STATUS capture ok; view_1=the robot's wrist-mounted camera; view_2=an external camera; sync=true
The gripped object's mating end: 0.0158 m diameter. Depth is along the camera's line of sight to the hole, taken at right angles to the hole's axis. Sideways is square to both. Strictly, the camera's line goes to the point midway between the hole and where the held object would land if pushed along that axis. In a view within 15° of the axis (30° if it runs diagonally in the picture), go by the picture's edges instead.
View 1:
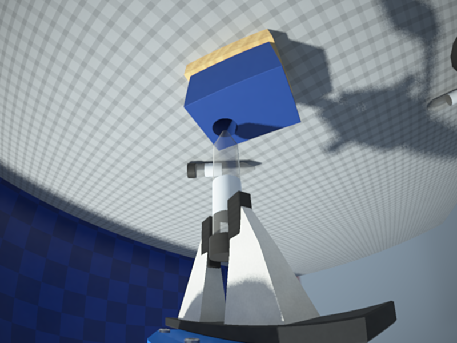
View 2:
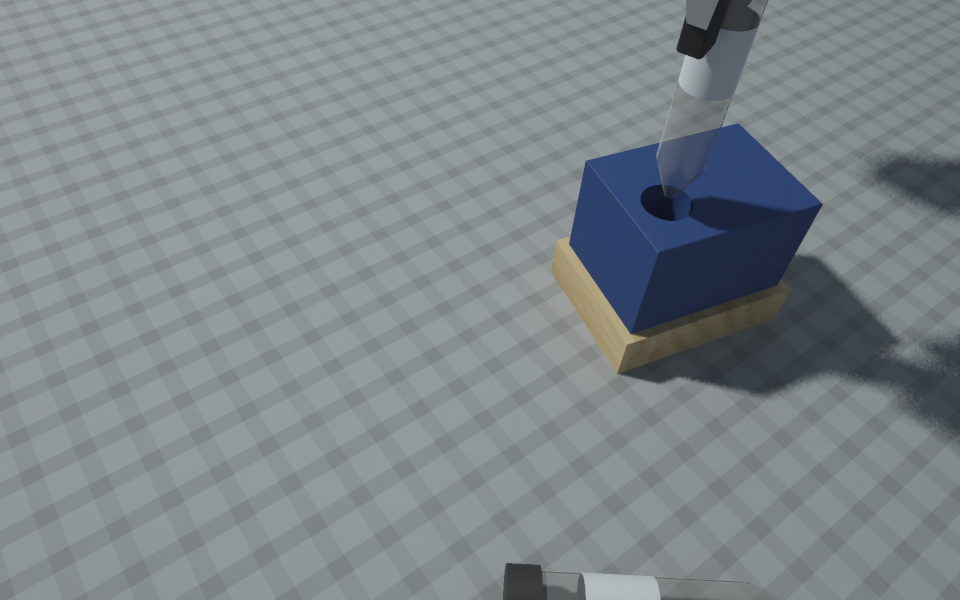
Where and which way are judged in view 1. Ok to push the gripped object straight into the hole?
Yes. It's lined up and straight, so slide it straight in.
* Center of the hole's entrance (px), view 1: [225, 128]
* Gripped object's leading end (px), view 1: [225, 132]
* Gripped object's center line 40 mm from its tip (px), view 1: [226, 181]
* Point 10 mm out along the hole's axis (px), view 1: [225, 138]
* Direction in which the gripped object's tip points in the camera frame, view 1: [-0.03, -0.80, 0.60]
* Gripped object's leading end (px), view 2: [670, 194]
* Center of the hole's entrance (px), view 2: [666, 202]
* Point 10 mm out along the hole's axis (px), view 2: [674, 179]
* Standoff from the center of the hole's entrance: 3.8 mm
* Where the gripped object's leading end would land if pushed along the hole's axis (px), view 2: [667, 203]
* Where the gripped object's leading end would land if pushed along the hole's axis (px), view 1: [225, 128]
